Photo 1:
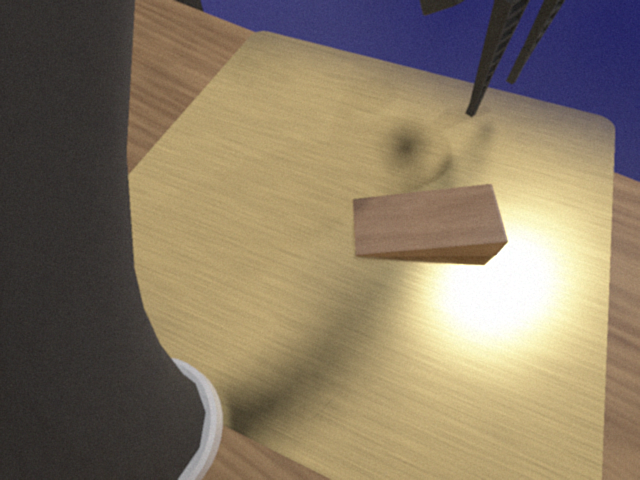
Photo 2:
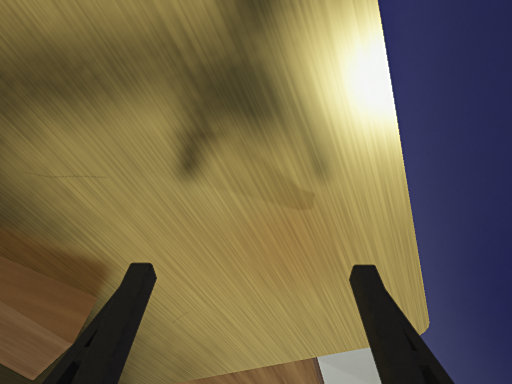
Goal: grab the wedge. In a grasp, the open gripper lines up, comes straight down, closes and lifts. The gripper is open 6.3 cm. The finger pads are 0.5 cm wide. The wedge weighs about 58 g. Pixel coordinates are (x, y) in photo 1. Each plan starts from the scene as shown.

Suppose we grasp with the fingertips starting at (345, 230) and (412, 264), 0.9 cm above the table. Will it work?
No

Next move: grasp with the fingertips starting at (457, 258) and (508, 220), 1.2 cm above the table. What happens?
It slips out as the fingers close.
